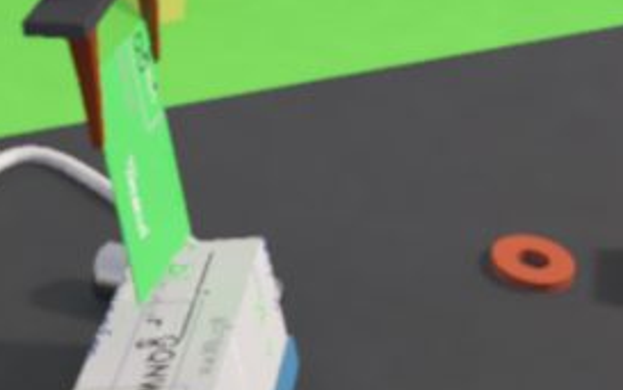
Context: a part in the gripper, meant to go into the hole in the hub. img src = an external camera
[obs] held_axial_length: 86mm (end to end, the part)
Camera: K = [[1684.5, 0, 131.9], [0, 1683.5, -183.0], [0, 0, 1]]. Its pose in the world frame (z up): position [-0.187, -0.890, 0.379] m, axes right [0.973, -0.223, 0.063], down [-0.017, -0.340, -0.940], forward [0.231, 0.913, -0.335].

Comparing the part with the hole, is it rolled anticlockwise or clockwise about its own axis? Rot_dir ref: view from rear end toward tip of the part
clockwise
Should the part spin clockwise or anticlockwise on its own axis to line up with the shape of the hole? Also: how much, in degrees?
anticlockwise, 6°
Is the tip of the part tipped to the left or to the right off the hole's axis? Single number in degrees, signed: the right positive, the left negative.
-1
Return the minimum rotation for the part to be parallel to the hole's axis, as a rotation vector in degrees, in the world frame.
[4, -2, 1]
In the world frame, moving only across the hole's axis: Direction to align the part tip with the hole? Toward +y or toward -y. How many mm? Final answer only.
-y, 0.5 mm
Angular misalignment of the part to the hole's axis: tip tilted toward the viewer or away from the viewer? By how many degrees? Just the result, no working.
toward, 4°
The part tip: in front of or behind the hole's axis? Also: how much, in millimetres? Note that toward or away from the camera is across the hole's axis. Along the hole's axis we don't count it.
in front, 0.3 mm
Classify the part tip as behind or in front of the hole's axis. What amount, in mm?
in front, 0.3 mm
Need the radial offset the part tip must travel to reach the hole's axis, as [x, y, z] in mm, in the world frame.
[8.3, -0.5, 2.3]
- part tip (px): [165, 269]
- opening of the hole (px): [195, 293]
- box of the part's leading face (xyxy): [140, 235, 189, 306]
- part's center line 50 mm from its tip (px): [137, 142]
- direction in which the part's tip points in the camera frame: [0.20, 0.96, 0.19]
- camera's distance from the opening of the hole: 63.7 cm
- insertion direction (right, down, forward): [0.22, 0.94, 0.26]
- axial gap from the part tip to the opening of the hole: 12.6 mm
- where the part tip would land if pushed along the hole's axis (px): [173, 299]
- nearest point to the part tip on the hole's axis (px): [188, 263]
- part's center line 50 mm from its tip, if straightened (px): [135, 146]
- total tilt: 4°
